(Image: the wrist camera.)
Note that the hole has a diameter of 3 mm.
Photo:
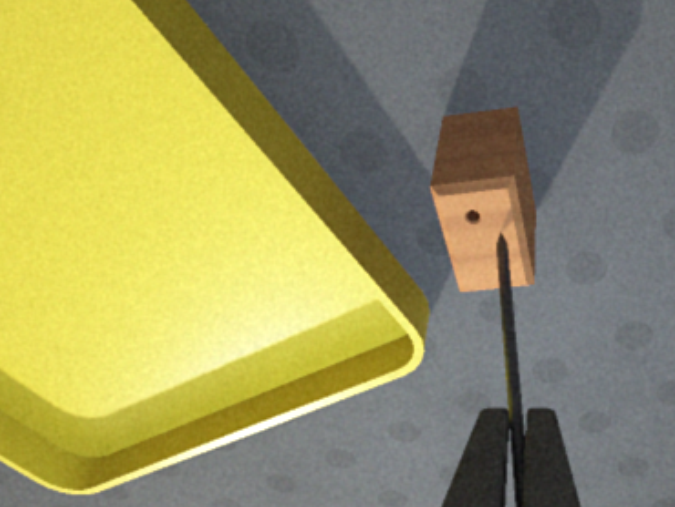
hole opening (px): (473, 216)
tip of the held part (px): (500, 232)
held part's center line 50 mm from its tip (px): (515, 416)
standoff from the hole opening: 0.2 mm
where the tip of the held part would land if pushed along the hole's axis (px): (501, 232)
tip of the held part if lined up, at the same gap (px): (472, 217)
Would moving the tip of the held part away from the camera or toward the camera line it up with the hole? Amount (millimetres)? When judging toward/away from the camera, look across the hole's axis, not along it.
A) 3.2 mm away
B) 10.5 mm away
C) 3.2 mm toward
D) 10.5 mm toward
C
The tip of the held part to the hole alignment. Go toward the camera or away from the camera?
toward
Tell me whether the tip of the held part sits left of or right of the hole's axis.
right
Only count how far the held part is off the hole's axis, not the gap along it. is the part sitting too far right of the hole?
yes
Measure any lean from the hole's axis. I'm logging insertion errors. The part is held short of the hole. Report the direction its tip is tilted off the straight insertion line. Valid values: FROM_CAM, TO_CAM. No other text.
TO_CAM
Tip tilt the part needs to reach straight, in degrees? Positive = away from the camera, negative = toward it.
+4°
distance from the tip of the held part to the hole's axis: 7.1 mm
